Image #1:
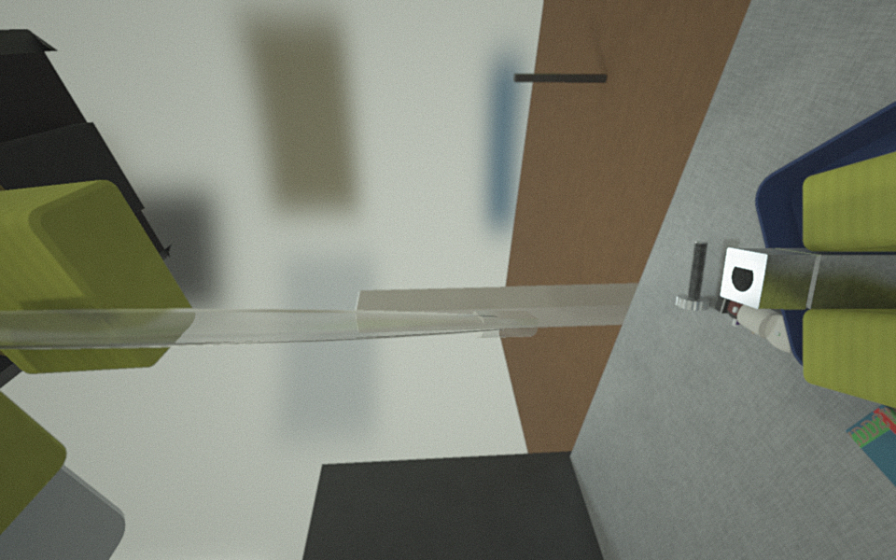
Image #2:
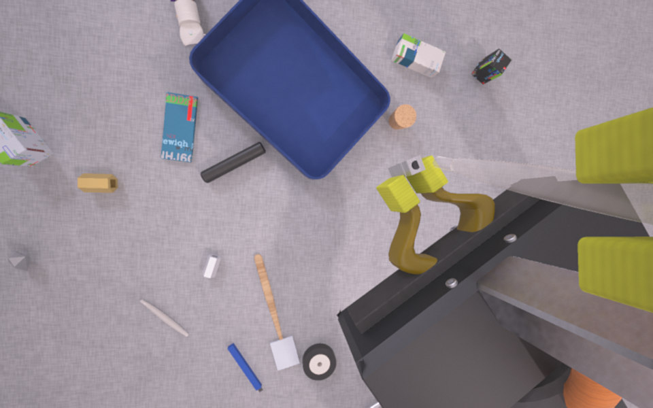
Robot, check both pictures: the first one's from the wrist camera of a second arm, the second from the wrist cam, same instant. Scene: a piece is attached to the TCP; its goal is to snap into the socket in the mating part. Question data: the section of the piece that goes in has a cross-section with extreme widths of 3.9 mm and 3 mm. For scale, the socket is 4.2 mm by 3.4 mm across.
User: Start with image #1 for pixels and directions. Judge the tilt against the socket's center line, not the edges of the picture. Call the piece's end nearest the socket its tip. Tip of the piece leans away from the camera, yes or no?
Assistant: Yes

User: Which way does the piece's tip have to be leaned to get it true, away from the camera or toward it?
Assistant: Toward

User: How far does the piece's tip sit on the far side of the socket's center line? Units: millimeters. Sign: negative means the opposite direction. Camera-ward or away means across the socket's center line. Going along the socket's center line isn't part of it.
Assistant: 0.5

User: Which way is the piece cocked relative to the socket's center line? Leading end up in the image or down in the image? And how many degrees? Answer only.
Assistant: 0°

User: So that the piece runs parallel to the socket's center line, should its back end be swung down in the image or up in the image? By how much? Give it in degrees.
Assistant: 0°
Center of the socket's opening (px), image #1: (742, 276)
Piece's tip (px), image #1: (530, 322)
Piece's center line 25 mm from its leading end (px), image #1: (341, 324)
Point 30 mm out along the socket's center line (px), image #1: (518, 275)
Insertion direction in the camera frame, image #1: [1.00, 0.01, -0.02]
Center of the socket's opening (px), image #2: (415, 165)
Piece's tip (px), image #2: (437, 161)
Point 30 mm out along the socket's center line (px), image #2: (455, 151)
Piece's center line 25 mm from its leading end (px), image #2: (504, 175)
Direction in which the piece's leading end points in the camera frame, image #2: [-0.34, -0.28, 0.90]
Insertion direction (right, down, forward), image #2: [-0.12, 0.01, 0.99]
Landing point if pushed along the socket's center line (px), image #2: (404, 172)
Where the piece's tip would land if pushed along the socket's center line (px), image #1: (740, 323)

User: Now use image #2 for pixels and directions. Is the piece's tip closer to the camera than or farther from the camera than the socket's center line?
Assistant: Closer

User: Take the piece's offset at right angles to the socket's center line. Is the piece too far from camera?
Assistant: No
